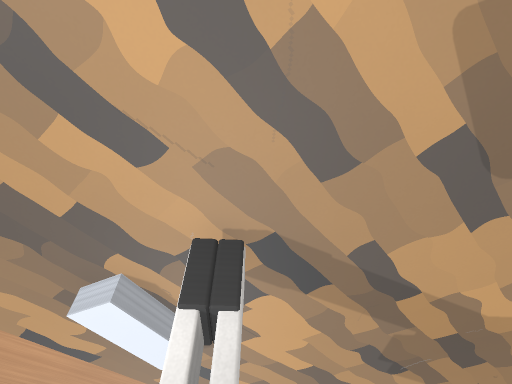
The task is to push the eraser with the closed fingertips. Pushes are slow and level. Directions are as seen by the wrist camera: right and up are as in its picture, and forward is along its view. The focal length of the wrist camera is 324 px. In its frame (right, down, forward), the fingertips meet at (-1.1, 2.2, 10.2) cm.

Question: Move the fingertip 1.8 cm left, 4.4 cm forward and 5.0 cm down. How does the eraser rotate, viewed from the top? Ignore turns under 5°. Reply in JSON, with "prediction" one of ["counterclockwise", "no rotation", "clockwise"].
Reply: {"prediction": "clockwise"}
